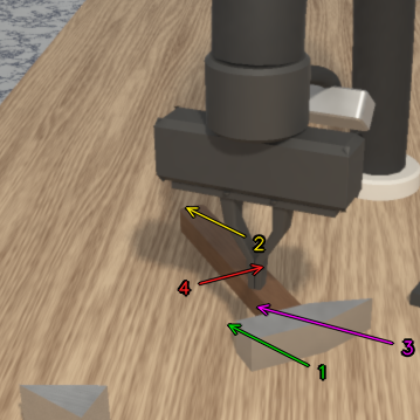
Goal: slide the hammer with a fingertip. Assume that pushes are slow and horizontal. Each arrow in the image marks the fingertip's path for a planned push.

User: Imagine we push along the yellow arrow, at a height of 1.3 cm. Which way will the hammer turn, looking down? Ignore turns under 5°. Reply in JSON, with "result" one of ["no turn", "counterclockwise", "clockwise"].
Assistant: {"result": "no turn"}
